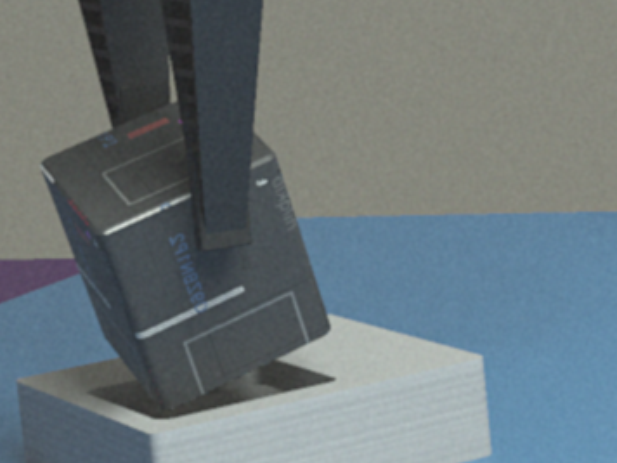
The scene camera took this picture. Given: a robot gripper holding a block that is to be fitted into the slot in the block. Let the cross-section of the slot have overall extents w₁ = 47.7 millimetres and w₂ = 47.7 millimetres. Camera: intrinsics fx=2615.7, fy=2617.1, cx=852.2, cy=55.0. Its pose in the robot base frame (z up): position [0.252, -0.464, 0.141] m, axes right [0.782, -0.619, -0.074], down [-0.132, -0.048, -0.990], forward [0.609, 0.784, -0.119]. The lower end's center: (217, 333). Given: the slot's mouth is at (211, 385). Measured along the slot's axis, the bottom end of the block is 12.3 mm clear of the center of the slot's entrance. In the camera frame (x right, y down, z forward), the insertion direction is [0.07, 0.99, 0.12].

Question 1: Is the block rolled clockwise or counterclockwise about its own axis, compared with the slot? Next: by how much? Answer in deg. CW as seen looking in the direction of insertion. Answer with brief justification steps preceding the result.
Across its lower end, its midline runs from (135, 372) to (297, 296)
Matched to the slot, that would run from (139, 377) to (292, 291)
So it's rolled about 7° clockwise
Answer: 7° clockwise

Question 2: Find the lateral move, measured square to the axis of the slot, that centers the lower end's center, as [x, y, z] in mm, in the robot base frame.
[-3.6, -1.2, 0.0]

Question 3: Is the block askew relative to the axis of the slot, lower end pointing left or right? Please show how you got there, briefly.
Lower end at (217, 333)
50 mm back along its center line: (158, 167)
If it were straight, that would be at (196, 136)
The difference has a component of 40.1 px left
At about 4.25 px/mm, that's 40.1 / 4.25 = 9.4 mm
Its top leans asin(9.4 / 50) = 11° that way, so its lower end points right
Answer: right

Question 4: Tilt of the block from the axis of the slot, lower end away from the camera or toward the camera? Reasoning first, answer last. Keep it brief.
If it were straight, the block would be seen about 79° from end-on
It's seen about 58° from end-on
Its top leans 79 - 58 = 21° toward the camera, so its lower end points away from the camera
Answer: away

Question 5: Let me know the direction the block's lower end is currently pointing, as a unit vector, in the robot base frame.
[0.32, 0.25, -0.91]

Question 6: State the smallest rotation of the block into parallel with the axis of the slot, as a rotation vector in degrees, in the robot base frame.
[-15, 19, 0]

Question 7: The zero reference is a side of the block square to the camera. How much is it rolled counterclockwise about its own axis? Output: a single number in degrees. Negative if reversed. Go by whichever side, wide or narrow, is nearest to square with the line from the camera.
+11

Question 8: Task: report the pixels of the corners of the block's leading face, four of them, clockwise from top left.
(105, 335), (264, 261), (331, 332), (166, 412)

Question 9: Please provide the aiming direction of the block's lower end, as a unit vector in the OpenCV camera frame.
[0.16, 0.85, 0.50]

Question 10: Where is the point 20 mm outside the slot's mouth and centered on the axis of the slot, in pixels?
(202, 307)

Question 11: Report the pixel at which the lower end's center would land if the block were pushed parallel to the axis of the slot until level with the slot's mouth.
(222, 382)
